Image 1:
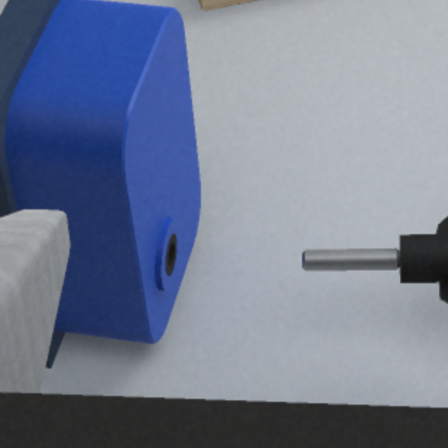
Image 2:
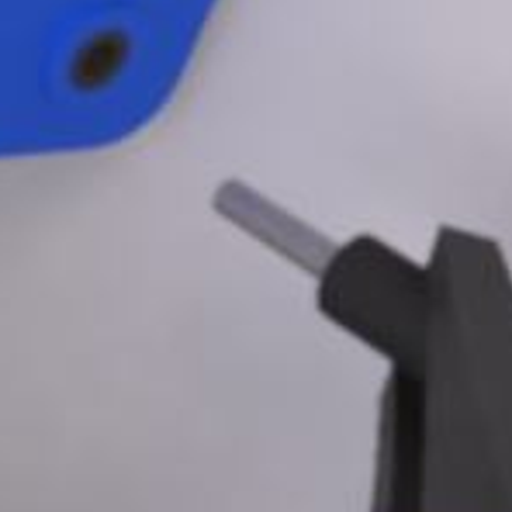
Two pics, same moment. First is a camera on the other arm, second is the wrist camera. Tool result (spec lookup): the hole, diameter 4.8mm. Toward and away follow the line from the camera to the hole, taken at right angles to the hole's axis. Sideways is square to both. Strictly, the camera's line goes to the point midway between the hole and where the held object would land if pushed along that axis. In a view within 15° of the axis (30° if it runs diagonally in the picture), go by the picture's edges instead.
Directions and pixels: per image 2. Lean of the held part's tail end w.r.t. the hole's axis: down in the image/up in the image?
Up
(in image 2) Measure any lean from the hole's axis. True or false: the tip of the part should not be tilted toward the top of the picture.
False
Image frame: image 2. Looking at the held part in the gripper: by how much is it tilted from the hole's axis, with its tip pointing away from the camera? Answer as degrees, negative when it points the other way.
6
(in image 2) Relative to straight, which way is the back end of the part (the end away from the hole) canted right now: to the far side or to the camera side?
Camera side
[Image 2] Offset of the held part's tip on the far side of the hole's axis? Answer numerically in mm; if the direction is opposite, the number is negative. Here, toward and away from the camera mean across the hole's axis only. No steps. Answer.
-3
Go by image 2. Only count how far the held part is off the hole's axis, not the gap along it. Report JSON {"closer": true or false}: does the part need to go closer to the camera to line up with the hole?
{"closer": false}
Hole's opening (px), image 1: (171, 254)
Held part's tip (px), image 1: (302, 260)
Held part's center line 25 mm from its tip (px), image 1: (438, 258)
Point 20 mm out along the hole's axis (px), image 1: (274, 267)
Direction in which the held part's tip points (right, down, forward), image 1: [-1.00, 0.01, 0.06]
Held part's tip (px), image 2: (223, 193)
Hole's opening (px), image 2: (99, 60)
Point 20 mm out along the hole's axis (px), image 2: (212, 161)
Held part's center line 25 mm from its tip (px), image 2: (402, 310)
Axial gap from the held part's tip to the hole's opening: 25 mm
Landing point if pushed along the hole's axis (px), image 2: (78, 61)
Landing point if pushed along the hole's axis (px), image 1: (169, 243)
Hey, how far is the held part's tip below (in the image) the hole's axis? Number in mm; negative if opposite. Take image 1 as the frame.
-2
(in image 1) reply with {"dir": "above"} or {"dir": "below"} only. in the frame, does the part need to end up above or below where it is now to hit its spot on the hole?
{"dir": "below"}
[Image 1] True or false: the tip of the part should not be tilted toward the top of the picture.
False
